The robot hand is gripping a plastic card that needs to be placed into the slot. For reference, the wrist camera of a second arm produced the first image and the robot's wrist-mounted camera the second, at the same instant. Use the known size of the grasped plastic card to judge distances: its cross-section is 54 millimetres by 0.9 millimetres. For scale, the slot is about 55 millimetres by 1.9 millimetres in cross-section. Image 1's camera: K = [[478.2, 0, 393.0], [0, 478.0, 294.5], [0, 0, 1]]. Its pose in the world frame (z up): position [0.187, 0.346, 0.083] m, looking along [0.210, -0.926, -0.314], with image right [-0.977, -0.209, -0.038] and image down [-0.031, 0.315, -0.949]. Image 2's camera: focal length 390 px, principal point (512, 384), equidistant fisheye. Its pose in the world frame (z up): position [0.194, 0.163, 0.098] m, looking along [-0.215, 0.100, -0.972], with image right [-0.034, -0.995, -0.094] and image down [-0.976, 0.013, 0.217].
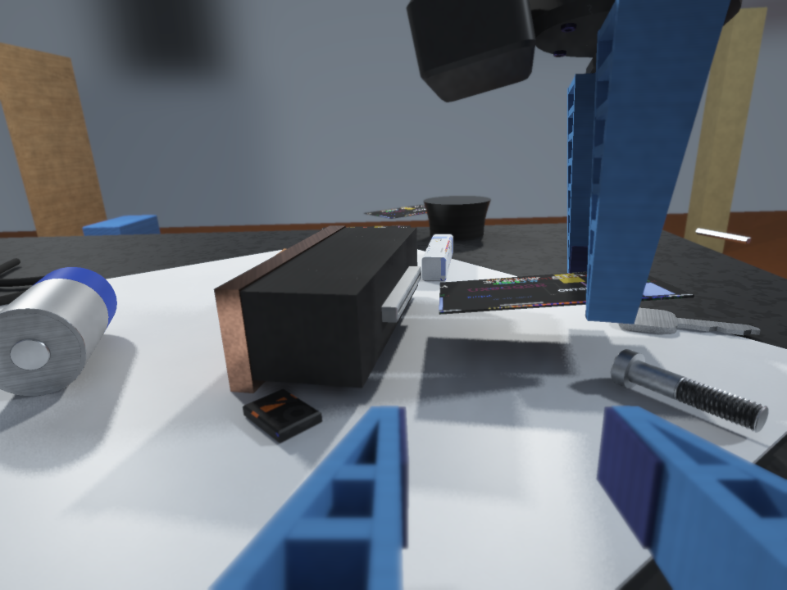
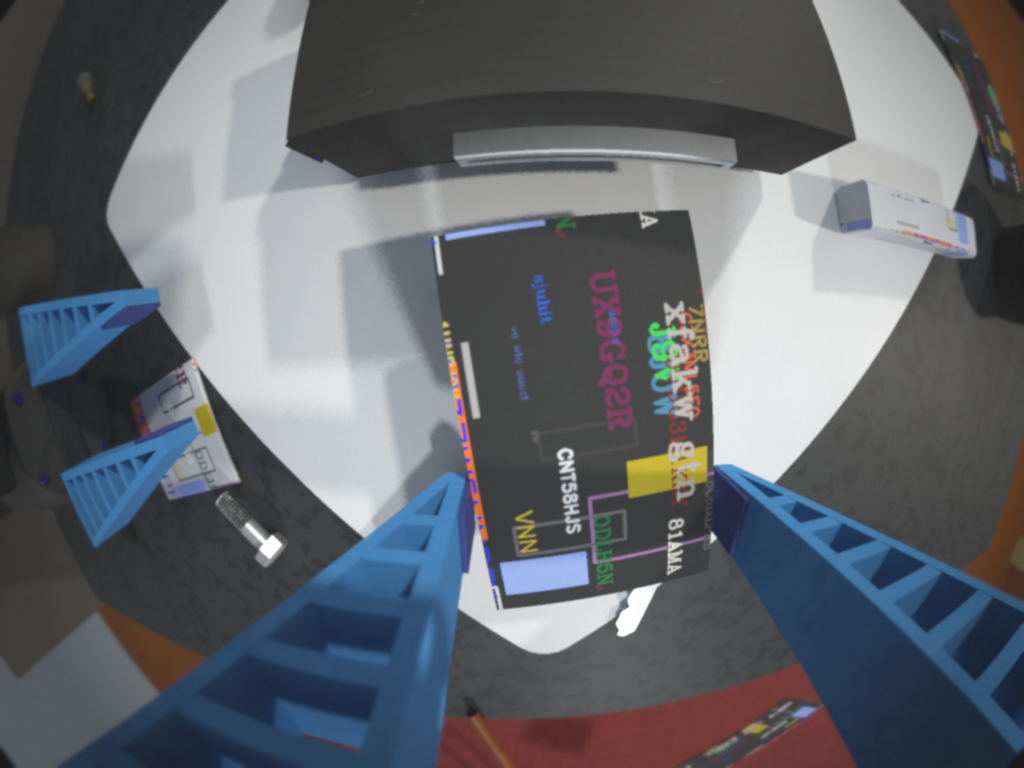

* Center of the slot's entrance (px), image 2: (600, 156)
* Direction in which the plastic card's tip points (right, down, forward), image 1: [-0.99, 0.07, 0.12]
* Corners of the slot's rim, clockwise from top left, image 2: (468, 160), (722, 164), (719, 167), (470, 163)

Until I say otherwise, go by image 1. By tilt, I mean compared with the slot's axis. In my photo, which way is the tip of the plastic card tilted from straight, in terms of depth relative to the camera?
Toward the camera

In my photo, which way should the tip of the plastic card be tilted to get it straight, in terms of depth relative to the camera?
Away from the camera
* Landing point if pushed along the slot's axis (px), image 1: (407, 295)

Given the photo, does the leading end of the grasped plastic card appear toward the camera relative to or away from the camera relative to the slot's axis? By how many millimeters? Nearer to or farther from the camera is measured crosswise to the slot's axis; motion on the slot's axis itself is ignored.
Toward, 7.7 mm

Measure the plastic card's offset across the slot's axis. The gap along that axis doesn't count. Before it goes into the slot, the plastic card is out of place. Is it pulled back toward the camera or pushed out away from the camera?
Pulled back

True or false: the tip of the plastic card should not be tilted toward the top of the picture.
False

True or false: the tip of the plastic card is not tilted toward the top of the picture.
True
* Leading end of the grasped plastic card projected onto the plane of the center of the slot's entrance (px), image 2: (561, 155)
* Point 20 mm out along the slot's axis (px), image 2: (605, 249)
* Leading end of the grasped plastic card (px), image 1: (439, 296)
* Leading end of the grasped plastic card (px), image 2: (565, 217)

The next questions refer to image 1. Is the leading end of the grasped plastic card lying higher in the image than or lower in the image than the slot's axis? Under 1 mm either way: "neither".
Lower

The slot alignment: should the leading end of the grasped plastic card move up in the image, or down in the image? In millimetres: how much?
Up, 2.0 mm
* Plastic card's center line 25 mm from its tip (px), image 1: (501, 292)
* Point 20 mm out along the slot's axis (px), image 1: (457, 292)
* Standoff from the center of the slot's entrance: 13.5 mm
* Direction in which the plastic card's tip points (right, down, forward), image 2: [-0.15, -0.98, -0.13]

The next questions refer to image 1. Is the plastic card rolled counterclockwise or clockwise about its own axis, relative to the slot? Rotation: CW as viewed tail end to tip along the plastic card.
Clockwise
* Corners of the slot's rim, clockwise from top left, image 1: (420, 272), (420, 275), (398, 314), (398, 310)
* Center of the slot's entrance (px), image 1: (410, 290)

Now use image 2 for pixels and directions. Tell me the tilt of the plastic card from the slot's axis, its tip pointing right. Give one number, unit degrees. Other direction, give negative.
-7

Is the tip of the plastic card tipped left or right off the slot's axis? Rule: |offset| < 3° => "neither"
Left
